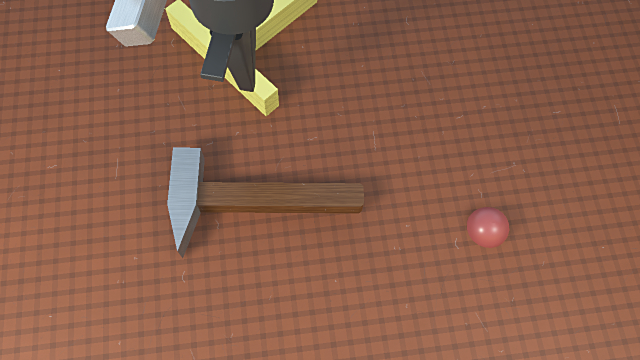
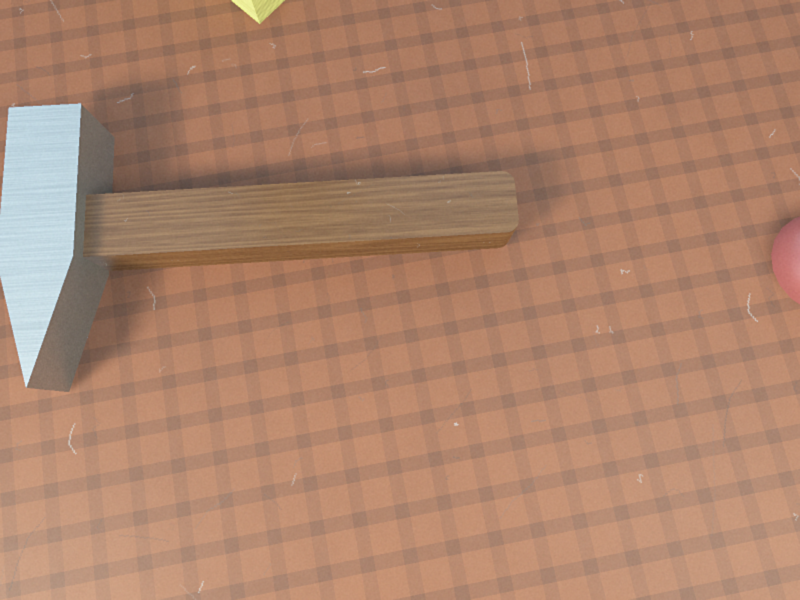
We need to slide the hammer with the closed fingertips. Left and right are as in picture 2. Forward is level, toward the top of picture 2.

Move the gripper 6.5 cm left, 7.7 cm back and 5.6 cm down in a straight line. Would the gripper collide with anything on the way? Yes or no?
Yes
